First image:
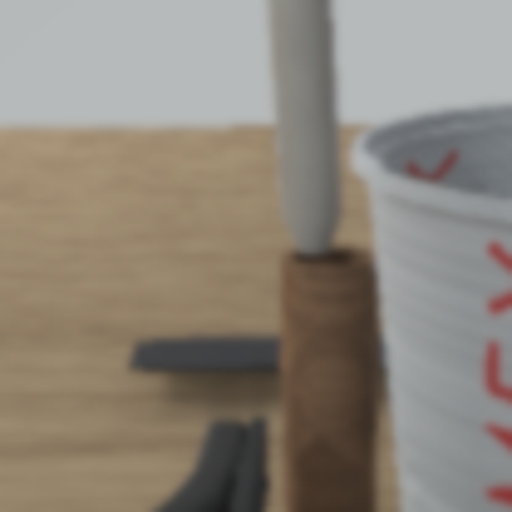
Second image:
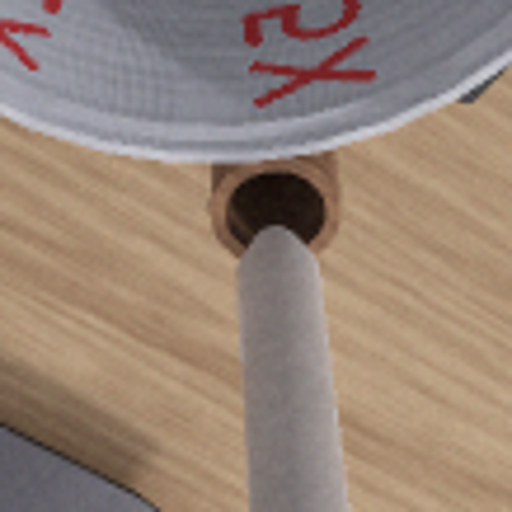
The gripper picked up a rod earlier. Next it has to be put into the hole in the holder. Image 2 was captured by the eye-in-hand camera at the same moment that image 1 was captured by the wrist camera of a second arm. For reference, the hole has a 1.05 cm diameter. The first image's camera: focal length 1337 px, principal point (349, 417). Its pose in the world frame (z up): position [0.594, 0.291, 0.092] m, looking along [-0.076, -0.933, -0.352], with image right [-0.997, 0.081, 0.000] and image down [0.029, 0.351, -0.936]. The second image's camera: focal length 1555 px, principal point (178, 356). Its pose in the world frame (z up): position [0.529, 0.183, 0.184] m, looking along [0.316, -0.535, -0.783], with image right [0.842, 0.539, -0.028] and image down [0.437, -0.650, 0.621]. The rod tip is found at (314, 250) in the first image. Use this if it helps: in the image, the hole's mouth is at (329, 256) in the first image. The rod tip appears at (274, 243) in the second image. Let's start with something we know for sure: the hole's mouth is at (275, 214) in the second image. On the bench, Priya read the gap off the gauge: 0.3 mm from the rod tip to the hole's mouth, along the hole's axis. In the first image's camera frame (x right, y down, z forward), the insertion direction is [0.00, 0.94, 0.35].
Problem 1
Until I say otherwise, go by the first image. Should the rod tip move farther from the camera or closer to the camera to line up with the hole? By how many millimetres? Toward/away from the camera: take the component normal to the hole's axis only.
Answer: 2.8 mm closer
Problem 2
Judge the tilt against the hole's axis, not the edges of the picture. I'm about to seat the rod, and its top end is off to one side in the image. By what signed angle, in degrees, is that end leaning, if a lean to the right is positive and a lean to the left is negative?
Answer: -3°
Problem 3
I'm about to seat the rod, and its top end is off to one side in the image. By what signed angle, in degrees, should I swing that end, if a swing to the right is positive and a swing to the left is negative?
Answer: 3°
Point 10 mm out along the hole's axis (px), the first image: (329, 183)
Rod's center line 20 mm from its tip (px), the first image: (305, 103)
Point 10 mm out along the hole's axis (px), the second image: (277, 269)
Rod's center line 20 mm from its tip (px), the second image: (286, 367)
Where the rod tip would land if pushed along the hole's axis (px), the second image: (274, 241)
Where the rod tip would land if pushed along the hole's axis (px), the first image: (314, 252)
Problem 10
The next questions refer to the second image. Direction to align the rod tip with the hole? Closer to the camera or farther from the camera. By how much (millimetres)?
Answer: 3.5 mm closer
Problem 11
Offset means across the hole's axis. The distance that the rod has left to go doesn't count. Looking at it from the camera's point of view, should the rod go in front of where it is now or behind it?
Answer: front
